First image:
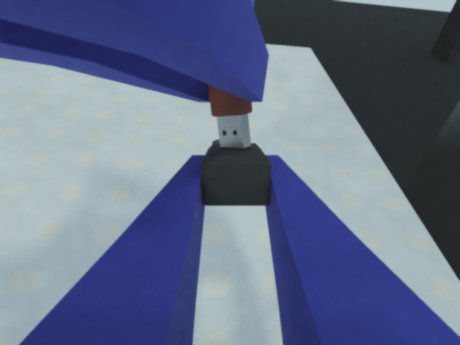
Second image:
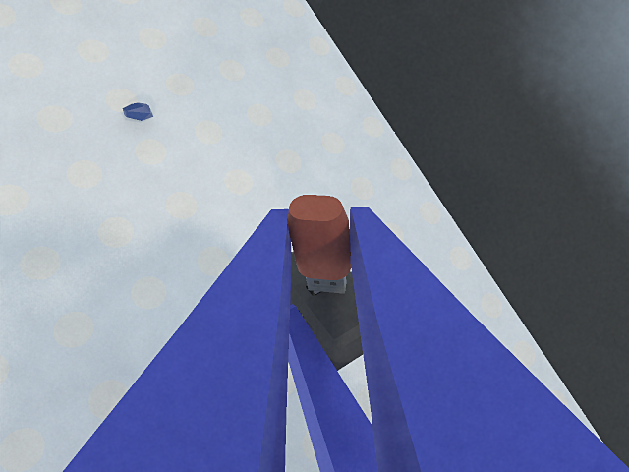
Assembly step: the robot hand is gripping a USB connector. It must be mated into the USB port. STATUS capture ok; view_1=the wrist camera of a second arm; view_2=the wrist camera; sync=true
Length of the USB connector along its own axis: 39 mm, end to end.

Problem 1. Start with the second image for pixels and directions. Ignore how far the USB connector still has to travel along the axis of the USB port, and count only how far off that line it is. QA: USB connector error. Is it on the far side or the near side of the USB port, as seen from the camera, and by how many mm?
Near side, 1.9 mm
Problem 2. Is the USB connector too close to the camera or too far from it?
Too close
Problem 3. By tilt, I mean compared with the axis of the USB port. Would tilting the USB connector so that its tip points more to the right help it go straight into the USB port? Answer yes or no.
no
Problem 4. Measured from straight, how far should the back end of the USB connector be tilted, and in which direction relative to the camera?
5.1°, away from the camera
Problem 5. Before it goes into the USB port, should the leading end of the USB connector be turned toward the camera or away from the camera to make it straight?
toward
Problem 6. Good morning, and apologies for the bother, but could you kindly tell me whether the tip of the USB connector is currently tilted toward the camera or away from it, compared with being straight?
Away
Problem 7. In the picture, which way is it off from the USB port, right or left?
right
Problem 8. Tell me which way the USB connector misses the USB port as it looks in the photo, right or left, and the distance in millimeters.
Right, 0.9 millimeters
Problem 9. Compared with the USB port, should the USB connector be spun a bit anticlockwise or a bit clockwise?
anticlockwise
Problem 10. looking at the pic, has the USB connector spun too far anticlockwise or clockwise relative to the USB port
clockwise
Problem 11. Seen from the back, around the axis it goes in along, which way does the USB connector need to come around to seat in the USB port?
Counterclockwise
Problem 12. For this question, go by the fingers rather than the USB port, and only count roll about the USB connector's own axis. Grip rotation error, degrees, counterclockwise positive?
-11.2°
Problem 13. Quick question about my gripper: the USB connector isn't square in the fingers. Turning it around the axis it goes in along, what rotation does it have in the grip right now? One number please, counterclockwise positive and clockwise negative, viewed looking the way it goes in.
-11.2°
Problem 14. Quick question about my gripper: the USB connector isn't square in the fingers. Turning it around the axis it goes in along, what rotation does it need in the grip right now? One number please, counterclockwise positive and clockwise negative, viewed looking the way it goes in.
11.2°
